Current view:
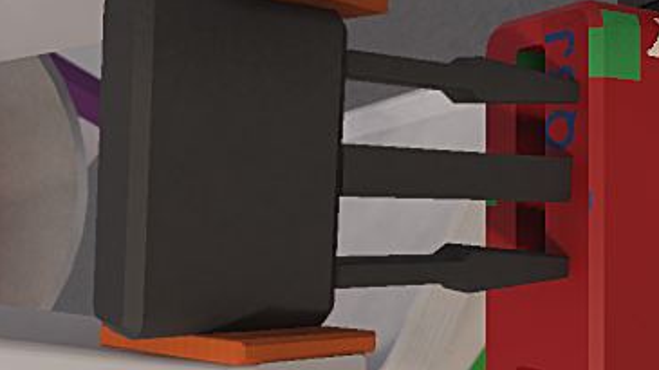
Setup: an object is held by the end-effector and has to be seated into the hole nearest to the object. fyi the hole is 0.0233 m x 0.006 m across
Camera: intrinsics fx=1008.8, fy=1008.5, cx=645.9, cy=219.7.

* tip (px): (556, 178)
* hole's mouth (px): (530, 151)
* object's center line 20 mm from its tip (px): (391, 171)
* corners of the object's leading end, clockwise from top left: (545, 81), (580, 81), (568, 278), (534, 272)
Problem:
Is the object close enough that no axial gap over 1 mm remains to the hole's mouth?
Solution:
yes
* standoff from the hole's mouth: 0.6 mm
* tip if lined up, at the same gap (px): (525, 151)
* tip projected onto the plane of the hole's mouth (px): (561, 179)
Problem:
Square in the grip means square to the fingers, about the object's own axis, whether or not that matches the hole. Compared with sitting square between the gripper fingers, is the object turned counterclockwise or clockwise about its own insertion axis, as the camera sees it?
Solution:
Clockwise
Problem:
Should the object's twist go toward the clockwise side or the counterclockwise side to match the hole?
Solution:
counterclockwise
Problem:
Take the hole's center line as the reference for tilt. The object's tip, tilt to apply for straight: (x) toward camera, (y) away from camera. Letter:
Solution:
x
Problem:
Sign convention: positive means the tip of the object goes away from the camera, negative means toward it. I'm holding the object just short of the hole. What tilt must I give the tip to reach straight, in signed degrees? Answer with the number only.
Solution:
-6
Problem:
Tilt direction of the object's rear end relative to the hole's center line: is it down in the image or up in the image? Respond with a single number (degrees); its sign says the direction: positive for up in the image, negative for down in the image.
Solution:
1
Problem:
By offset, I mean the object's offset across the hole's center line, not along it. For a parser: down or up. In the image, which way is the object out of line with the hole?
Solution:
down
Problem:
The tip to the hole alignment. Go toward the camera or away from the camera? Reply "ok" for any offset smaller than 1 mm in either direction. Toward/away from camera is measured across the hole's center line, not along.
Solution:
away
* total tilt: 6°
